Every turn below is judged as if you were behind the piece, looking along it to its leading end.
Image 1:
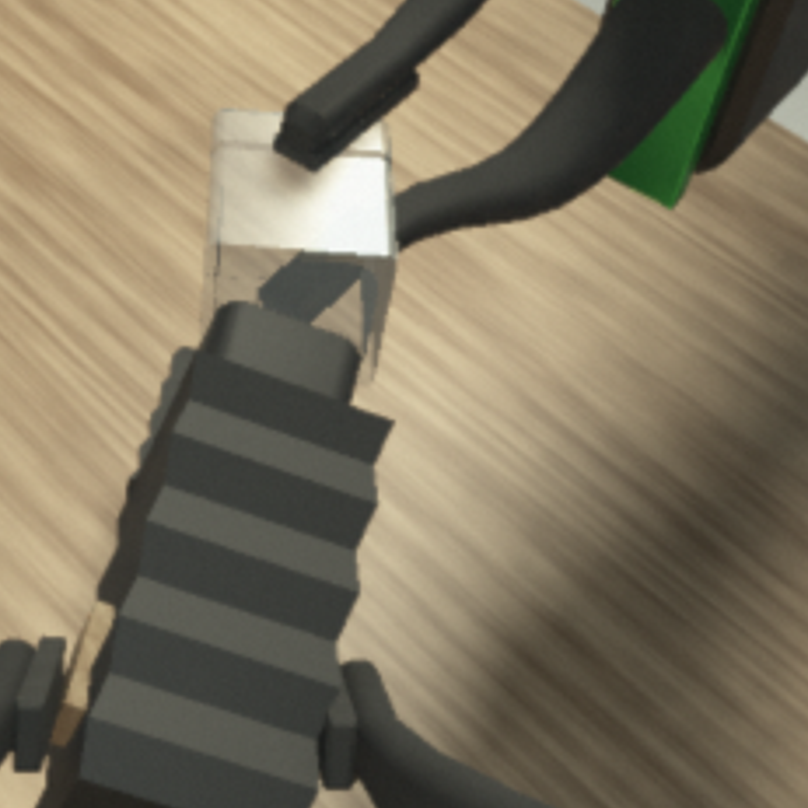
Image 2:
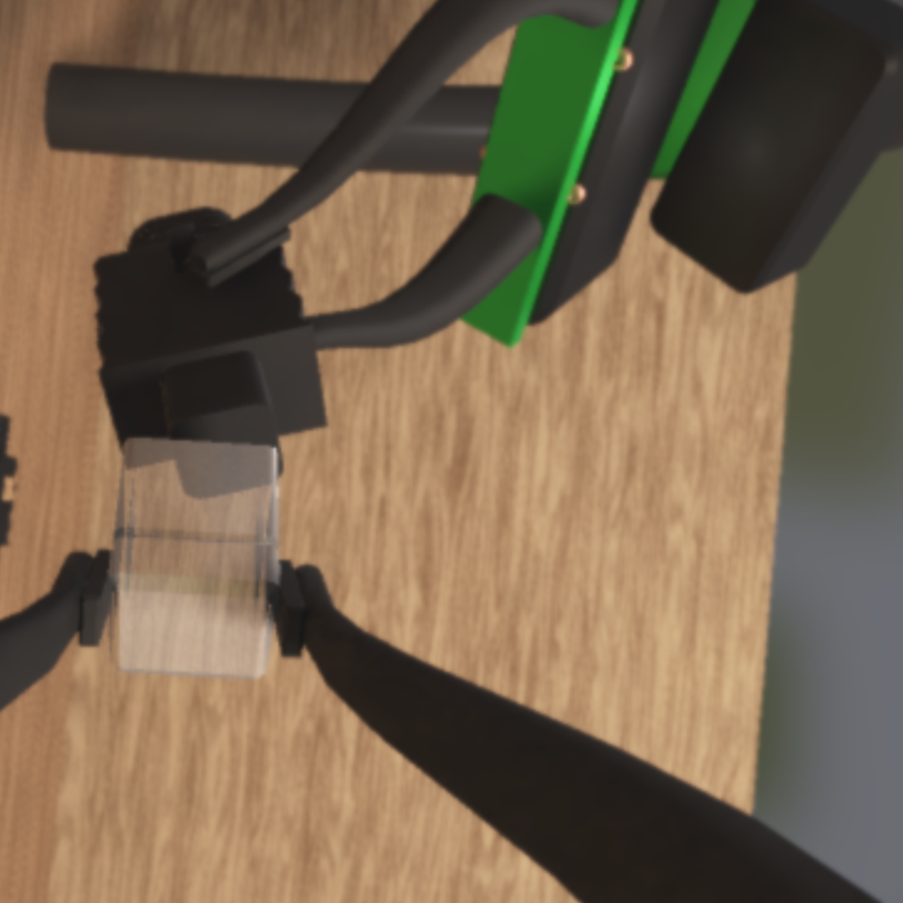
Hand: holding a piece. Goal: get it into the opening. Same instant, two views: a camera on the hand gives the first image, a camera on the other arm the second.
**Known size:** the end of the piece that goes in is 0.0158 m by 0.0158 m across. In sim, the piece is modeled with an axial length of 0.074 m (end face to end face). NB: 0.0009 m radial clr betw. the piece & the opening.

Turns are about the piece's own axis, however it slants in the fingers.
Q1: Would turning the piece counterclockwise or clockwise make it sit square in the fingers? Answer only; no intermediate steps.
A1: Counterclockwise
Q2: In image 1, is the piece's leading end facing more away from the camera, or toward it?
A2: Away
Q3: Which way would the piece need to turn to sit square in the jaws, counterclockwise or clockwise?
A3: Counterclockwise
